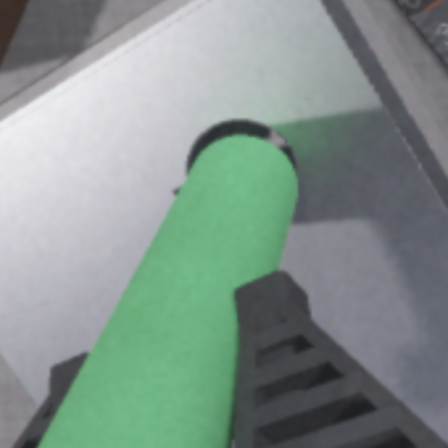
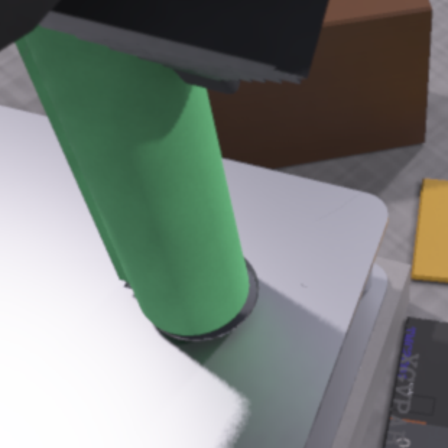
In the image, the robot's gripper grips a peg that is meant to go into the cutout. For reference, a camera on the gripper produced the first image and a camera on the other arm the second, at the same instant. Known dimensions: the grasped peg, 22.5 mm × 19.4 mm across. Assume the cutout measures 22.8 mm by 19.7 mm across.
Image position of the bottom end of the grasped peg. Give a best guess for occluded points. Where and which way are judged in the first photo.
(243, 185)
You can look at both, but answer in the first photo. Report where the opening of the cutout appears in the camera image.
(241, 172)
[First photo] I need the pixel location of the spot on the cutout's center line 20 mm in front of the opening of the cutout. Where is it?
(223, 215)
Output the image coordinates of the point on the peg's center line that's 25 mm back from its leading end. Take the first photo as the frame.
(220, 242)
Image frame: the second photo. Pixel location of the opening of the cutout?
(200, 290)
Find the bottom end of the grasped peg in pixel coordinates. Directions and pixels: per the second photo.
(193, 290)
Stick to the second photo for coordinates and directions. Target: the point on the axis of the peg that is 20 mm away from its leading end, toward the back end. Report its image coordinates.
(170, 217)
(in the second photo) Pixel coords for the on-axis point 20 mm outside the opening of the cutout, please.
(178, 219)
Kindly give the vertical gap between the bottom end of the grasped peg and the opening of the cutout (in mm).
2
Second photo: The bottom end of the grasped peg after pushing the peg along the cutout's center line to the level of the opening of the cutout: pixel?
(196, 298)
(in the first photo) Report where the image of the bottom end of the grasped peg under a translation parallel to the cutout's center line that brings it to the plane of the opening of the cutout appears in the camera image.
(245, 180)
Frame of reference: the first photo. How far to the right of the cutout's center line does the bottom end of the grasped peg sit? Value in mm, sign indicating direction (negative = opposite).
1
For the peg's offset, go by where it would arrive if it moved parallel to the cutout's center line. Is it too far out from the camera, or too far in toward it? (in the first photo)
Too far out from the camera, 1 mm.
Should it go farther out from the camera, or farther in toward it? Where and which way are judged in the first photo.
Farther in toward the camera, 1 mm.
